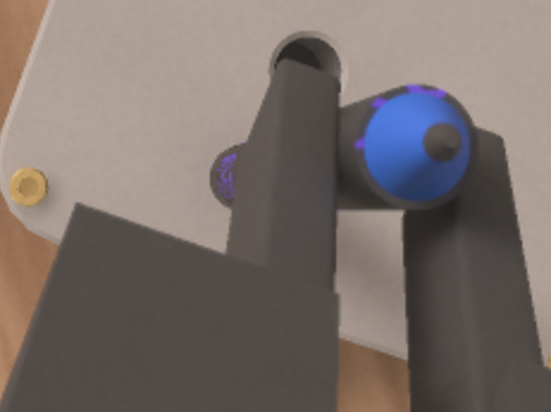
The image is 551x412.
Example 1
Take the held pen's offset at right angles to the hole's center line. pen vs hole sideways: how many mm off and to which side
8 mm, left

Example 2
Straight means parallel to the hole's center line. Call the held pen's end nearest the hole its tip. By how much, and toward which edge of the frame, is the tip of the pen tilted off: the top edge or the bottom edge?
3° toward the bottom edge

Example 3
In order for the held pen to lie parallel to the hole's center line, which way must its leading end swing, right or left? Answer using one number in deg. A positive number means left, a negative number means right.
0

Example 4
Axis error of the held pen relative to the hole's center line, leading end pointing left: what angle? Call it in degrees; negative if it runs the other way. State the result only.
0

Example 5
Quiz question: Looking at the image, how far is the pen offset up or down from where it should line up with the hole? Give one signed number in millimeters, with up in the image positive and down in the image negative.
-13 mm
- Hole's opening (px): (308, 70)
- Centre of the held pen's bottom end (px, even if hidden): (241, 178)
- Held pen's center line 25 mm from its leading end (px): (262, 174)
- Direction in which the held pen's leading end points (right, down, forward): [-0.16, 0.20, 0.97]

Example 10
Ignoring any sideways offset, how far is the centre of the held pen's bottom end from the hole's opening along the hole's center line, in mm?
Unclear when looking along the axis: roughly 0 to 22 mm. A look from the side would help.
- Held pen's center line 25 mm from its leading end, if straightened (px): (260, 184)
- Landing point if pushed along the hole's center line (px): (241, 178)
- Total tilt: 3°
